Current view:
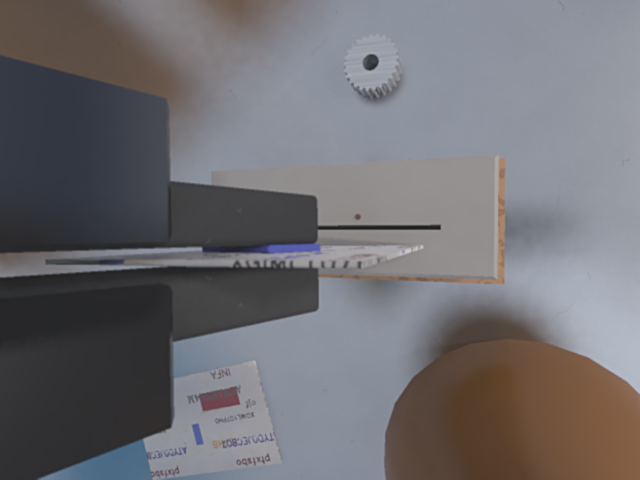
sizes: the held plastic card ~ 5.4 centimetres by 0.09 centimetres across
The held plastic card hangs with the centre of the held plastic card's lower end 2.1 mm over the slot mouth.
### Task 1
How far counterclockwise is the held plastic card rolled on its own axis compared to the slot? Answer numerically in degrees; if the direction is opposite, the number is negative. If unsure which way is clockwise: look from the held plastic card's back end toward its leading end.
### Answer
1

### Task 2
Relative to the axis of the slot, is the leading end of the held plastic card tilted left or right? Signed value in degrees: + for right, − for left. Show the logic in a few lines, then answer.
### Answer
Leading end at [342, 247]
50 mm back along its center line: [282, 253]
If it were straight, that would be at [282, 253]
The difference has a component of 0.0 px left
At about 4.01 px/mm, that's 0.0 / 4.01 = 0.0 mm
Its back end leans asin(0.0 / 50) = 0° that way
Answer: 0

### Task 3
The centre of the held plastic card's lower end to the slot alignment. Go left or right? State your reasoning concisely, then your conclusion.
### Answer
Leading end at [342, 247], slot at [358, 227]
Gap along the axis ≈ 2.1 mm
Pushed straight in, it lands at [344, 247]
Its miss has a component of 14.1 px left
Scale that way ≈ 2.8 px/mm
Offset = 14.1 / 2.8 = 5.0 mm
Answer: Right

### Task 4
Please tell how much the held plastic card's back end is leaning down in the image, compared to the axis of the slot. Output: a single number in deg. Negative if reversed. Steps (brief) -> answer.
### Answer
Leading end at [342, 247]
50 mm back along its center line: [282, 253]
If it were straight, that would be at [282, 253]
The difference has a component of 0.0 px down in the image
At about 4.38 px/mm, that's 0.0 / 4.38 = 0.0 mm
Its back end leans asin(0.0 / 50) = 0° that way
Answer: 0

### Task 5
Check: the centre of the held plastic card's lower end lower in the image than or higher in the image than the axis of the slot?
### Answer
Lower

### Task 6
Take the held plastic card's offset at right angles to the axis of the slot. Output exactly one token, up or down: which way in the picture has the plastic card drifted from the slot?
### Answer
down

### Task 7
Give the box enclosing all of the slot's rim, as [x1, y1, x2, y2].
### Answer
[287, 224, 438, 230]

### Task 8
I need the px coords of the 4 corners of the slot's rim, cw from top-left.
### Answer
[287, 225], [438, 224], [438, 229], [287, 230]

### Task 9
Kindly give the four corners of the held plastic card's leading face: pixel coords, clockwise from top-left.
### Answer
[274, 246], [418, 245], [418, 248], [274, 248]

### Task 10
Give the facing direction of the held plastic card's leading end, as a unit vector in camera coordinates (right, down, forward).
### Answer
[0.33, -0.01, 0.95]
